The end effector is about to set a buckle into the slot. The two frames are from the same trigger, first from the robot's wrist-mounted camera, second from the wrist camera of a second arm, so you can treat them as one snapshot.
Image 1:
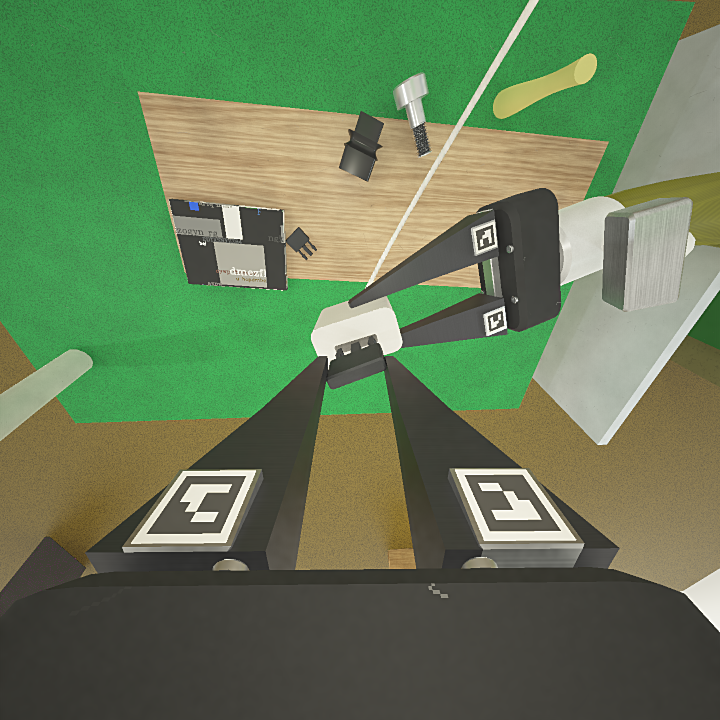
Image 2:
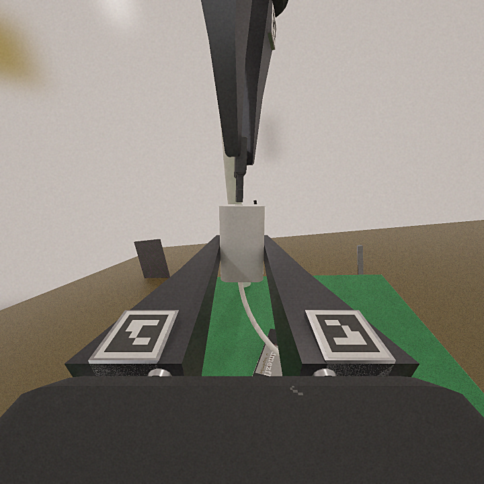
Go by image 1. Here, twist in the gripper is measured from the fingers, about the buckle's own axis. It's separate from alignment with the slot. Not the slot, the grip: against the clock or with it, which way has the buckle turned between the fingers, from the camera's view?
against

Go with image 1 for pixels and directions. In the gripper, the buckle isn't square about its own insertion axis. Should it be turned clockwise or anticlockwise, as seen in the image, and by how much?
clockwise, 23°

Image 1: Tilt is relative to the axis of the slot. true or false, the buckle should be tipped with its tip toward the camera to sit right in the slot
true

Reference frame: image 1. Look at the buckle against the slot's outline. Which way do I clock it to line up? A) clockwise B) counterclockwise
A

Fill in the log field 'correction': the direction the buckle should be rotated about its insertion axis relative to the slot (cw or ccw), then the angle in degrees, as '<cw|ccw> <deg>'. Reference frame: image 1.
cw 4
